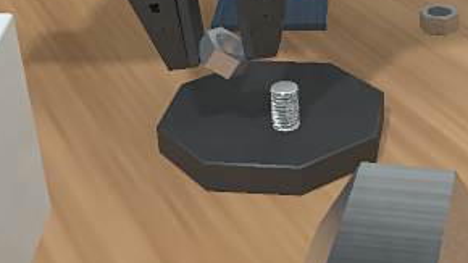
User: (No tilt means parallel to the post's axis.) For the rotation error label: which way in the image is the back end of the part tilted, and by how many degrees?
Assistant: Right, 33.2°
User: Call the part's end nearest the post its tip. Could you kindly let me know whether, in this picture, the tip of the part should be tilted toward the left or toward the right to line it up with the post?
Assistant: The tip should be tilted toward the right.
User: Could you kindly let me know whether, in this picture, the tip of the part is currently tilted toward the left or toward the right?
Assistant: The tip is tilted toward the left.
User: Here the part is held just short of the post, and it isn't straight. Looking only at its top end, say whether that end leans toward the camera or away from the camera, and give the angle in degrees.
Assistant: Toward the camera, 7.6°
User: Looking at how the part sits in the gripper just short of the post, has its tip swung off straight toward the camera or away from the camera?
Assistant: Its tip has swung 7.6° away from the camera.
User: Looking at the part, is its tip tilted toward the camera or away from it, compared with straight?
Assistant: away
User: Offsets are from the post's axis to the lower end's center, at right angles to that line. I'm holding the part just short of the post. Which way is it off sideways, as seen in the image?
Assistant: Left.
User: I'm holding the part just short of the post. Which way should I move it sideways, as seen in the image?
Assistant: Right.
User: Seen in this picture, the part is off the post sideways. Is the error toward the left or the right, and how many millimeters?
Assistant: Toward the left, 13.5 mm
